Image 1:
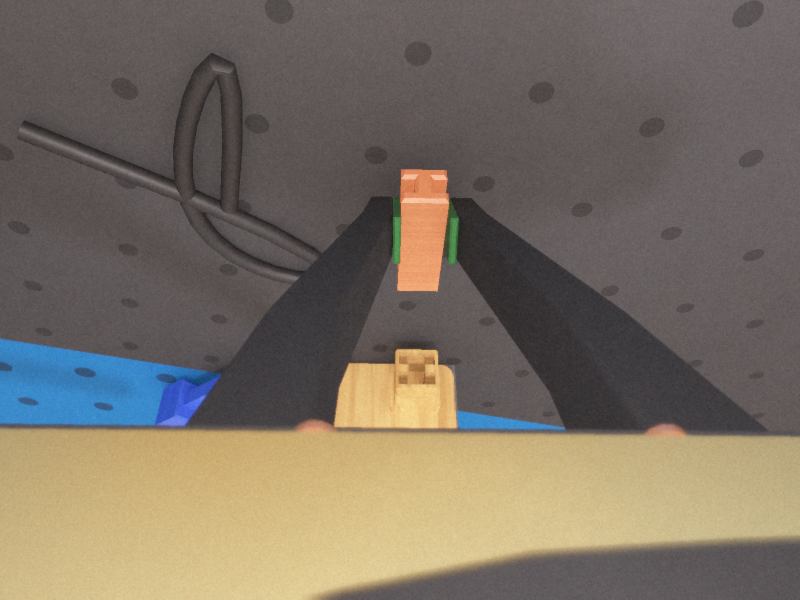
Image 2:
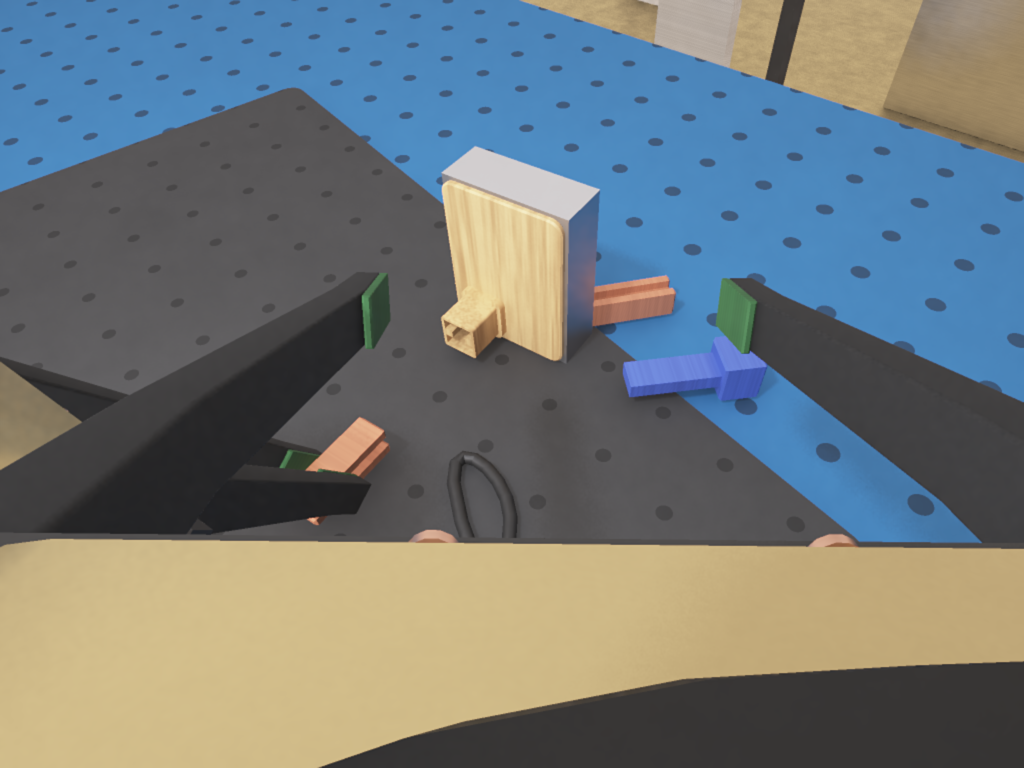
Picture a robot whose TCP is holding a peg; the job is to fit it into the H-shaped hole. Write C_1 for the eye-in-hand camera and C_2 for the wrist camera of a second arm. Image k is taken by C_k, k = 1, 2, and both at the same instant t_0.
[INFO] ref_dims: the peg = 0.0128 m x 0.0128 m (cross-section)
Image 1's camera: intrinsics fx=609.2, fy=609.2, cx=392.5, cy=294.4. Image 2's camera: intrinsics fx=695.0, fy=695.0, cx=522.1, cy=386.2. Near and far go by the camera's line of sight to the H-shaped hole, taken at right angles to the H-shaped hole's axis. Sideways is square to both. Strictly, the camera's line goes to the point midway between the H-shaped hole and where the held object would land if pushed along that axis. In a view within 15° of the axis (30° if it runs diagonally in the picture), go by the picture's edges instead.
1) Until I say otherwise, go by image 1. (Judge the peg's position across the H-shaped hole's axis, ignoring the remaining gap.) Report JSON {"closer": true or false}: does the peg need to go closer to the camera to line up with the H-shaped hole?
{"closer": true}
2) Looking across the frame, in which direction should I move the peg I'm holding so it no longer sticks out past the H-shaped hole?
To the right.
